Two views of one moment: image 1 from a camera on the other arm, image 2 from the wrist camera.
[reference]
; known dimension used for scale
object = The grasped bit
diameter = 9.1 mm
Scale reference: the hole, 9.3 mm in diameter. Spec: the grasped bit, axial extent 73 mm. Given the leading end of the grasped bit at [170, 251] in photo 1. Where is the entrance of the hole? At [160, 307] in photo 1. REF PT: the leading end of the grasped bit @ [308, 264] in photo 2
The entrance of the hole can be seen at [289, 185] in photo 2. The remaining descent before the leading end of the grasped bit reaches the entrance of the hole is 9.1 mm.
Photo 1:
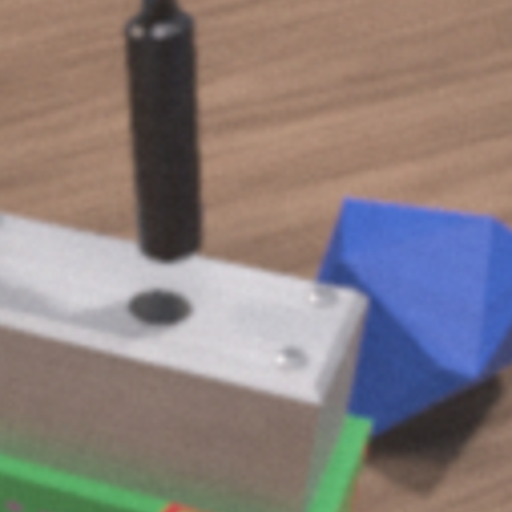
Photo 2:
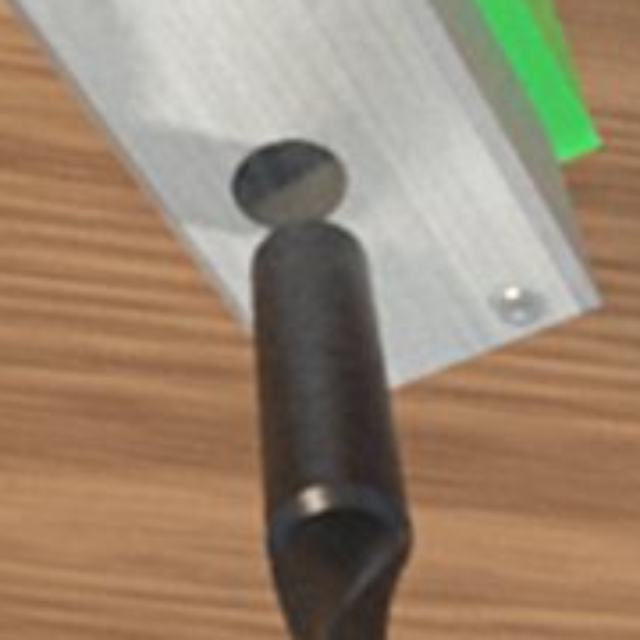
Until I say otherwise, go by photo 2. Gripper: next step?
Tilt the grasped bit's back end 9° further from the camera, pivoting on its leading end. Move the grasped bit 1 mm to the left. Then slide it straight in.
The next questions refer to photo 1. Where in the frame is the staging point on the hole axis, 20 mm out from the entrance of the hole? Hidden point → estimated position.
[171, 181]
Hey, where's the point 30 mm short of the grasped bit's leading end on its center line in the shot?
[160, 38]
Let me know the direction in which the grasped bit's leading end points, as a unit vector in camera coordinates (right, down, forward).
[0.14, 0.83, 0.53]
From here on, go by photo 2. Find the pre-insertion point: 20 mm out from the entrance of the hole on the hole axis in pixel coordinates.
[310, 361]
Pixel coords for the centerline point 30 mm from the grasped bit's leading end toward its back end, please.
[337, 523]
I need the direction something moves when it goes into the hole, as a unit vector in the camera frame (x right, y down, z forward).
[0.00, -0.61, 0.80]
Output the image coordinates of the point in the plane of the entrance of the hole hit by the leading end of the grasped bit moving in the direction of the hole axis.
[299, 189]
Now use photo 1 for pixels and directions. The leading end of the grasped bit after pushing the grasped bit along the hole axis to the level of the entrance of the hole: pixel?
[165, 306]
